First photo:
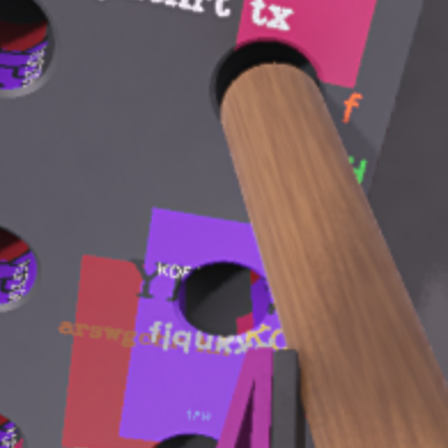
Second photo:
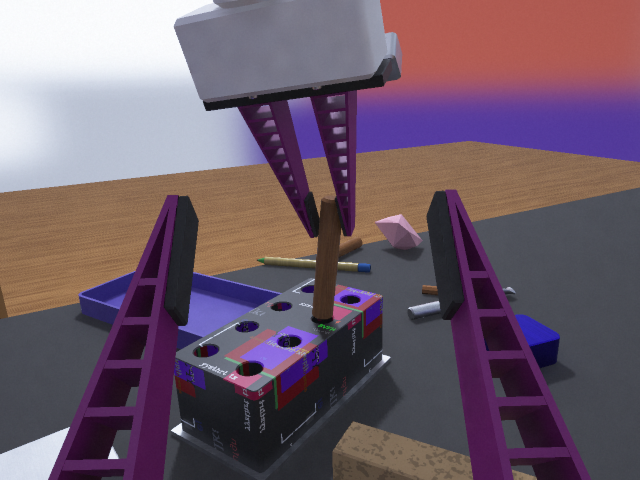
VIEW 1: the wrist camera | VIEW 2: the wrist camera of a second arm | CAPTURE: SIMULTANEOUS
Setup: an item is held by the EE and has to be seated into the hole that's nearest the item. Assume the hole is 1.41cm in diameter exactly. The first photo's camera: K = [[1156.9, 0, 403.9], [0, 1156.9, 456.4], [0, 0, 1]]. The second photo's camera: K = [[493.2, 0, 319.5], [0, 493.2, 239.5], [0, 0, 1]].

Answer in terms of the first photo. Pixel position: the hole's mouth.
(268, 93)
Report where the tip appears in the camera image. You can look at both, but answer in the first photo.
(271, 108)
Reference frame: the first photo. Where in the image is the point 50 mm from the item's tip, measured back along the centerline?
(350, 328)
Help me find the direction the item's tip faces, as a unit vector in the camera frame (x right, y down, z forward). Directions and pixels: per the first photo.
[-0.24, -0.67, 0.71]
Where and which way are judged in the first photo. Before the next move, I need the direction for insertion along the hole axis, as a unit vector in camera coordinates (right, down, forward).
[-0.13, -0.68, 0.72]
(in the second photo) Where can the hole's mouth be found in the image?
(322, 318)
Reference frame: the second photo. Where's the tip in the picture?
(322, 316)
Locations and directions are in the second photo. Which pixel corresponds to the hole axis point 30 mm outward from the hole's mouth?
(321, 275)
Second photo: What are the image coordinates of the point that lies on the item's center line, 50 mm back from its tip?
(328, 244)
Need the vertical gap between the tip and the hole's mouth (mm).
2.1 mm
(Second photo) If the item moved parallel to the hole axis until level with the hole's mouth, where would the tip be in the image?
(322, 319)
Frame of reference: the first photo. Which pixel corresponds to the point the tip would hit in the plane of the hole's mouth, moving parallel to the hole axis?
(270, 100)
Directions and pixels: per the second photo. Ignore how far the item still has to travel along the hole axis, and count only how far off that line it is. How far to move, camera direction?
1.0 mm away from the camera.
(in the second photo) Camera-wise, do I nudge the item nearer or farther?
farther
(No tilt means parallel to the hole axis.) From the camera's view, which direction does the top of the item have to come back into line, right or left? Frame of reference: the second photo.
Left
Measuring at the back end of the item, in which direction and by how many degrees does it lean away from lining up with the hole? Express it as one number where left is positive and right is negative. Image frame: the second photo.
-6°
